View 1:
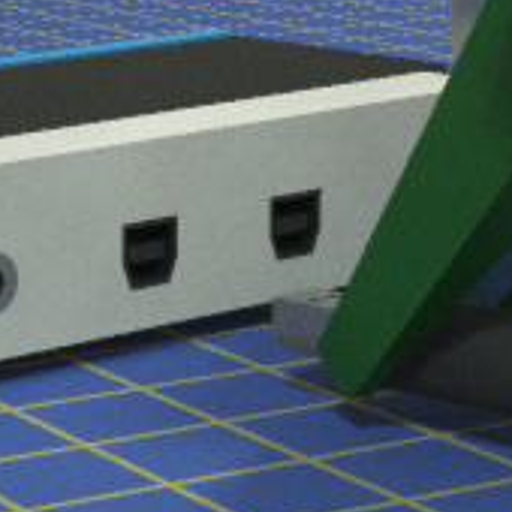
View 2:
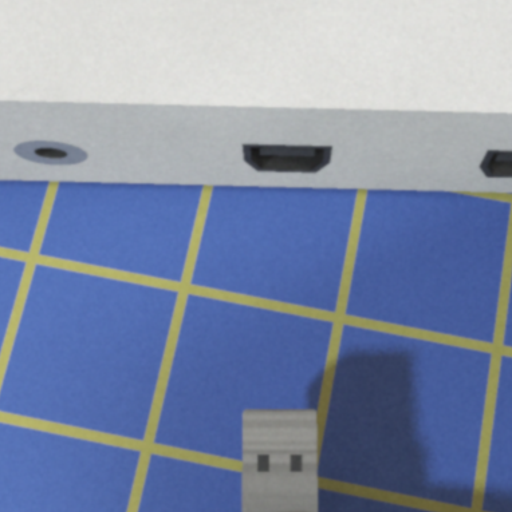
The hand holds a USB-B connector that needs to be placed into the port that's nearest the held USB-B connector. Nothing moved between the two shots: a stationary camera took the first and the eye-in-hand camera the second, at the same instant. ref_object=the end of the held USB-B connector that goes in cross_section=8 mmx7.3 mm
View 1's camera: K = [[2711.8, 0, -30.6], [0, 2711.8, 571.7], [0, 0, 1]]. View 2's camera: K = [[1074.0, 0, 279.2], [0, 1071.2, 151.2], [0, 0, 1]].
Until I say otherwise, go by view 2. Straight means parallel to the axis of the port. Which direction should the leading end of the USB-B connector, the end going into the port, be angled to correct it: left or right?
right
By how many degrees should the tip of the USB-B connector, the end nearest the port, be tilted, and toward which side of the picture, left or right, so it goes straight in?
2° to the right
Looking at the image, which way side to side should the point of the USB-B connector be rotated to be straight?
Right
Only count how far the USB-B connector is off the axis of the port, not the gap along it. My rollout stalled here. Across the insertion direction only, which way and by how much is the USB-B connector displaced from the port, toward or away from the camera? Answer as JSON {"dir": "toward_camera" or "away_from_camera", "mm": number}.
{"dir": "away_from_camera", "mm": 4.3}
